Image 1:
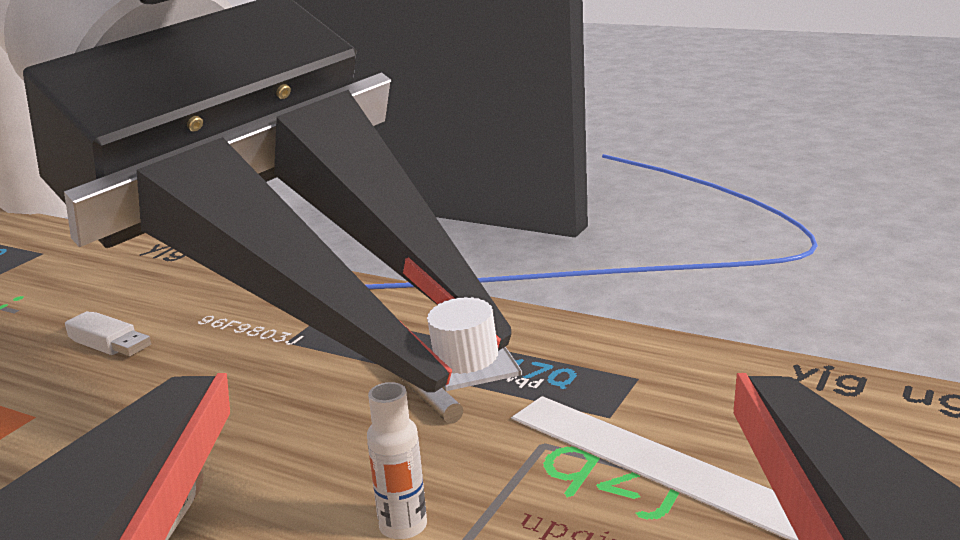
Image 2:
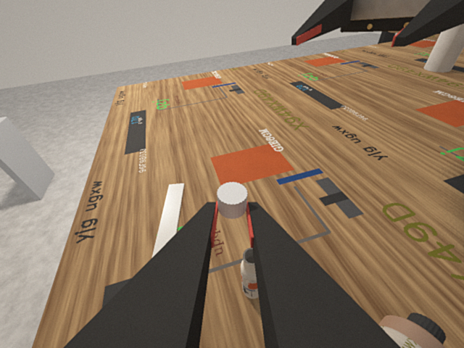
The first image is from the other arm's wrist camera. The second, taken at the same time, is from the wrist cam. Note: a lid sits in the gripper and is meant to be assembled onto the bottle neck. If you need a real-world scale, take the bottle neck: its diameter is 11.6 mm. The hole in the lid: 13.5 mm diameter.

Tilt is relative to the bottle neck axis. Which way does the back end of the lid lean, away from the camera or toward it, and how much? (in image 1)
Toward the camera, 2 degrees.

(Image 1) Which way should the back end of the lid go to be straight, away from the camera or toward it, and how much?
Away from the camera, 2 degrees.

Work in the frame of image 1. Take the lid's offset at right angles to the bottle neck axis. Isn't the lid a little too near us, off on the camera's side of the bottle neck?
Yes

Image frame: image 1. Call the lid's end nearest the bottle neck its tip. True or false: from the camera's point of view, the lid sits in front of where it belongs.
True

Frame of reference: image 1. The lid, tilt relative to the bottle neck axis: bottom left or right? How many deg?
Right, 4 deg

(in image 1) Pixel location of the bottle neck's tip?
(387, 391)

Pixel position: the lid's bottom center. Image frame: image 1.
(466, 355)

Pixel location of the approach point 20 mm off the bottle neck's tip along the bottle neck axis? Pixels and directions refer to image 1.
(380, 334)

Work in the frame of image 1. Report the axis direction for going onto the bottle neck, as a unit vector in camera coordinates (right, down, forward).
[0.06, 0.91, 0.41]

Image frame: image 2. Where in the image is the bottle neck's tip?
(252, 255)

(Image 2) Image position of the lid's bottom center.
(232, 207)

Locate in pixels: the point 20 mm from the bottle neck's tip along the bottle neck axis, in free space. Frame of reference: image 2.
(251, 238)

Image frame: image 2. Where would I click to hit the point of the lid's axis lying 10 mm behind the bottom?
(232, 197)

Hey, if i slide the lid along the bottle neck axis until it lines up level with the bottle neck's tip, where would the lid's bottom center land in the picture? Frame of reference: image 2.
(233, 222)

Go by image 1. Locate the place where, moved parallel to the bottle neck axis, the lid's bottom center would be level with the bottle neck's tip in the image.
(470, 405)

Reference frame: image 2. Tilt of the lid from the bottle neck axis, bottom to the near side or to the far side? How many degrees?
Far side, 1 deg

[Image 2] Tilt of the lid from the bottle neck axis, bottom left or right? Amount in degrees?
Left, 4 deg

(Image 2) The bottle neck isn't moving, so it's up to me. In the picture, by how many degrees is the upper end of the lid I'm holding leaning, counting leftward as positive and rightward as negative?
-4°
